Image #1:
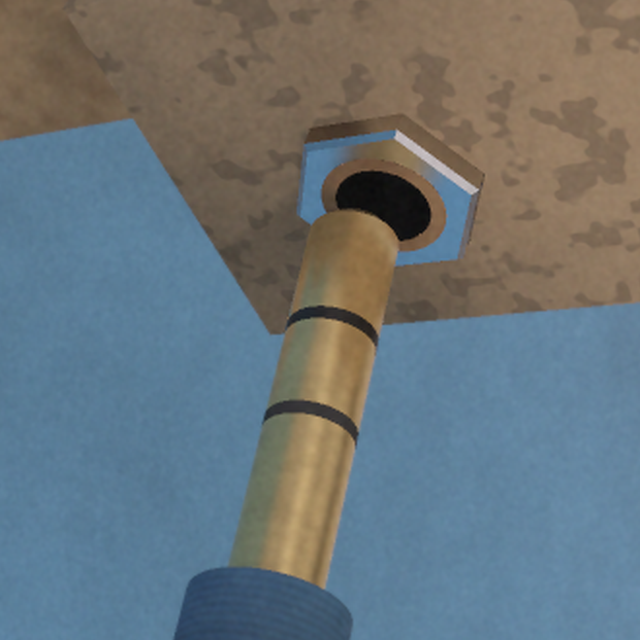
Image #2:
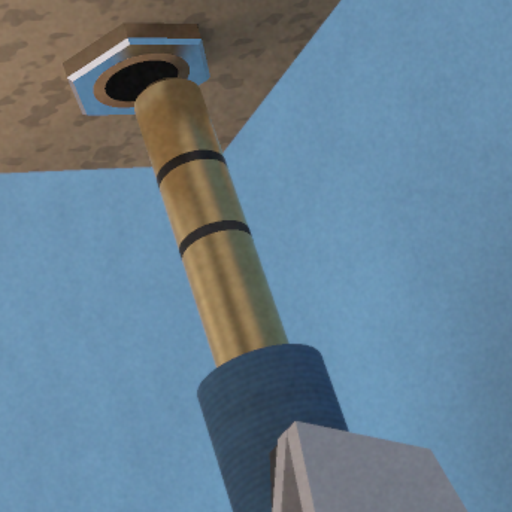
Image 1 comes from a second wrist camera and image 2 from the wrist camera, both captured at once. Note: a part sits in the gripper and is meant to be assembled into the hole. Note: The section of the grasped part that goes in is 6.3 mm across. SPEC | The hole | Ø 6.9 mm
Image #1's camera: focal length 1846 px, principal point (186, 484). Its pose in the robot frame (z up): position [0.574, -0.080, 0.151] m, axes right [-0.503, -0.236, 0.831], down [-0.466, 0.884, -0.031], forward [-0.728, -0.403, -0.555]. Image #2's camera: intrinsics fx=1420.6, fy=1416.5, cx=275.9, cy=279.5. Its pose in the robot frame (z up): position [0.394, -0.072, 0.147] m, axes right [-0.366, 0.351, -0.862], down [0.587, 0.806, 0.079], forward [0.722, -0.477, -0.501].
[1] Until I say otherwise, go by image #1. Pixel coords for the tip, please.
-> (356, 228)
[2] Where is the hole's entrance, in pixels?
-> (383, 206)
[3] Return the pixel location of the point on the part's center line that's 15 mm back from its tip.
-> (315, 407)
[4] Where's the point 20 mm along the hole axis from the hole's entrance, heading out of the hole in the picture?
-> (301, 427)
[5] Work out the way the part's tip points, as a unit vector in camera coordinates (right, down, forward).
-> [0.23, -0.86, 0.46]
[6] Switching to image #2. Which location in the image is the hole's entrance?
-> (141, 80)
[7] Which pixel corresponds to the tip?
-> (165, 92)
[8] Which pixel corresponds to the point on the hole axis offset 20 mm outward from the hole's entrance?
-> (199, 276)
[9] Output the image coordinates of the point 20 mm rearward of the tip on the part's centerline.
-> (226, 275)
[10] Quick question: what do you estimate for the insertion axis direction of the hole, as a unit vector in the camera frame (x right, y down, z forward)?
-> [-0.28, -0.90, 0.34]
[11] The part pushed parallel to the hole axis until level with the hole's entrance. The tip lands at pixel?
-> (160, 78)
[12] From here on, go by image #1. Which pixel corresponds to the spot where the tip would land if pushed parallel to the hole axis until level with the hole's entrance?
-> (362, 212)
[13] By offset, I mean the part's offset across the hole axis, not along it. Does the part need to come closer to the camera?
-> Yes.
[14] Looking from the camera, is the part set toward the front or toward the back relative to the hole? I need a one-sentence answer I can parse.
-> It is set toward the back.
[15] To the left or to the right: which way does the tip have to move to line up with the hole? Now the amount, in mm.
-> Right, 1 mm
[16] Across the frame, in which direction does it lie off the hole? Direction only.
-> left
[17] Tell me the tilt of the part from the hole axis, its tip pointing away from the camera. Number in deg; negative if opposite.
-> -4
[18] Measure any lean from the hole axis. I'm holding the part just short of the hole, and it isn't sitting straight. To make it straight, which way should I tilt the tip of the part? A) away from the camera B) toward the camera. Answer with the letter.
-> A
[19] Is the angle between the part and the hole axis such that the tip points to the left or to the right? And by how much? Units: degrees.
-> Left, 6 deg
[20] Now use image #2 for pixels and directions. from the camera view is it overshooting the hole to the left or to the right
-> to the right
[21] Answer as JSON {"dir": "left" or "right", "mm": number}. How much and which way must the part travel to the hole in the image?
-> {"dir": "left", "mm": 2}
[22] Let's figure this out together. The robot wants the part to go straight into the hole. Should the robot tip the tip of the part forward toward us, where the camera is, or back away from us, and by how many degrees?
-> Forward toward us, 7 degrees.
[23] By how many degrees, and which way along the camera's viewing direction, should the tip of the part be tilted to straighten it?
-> 7° toward the camera
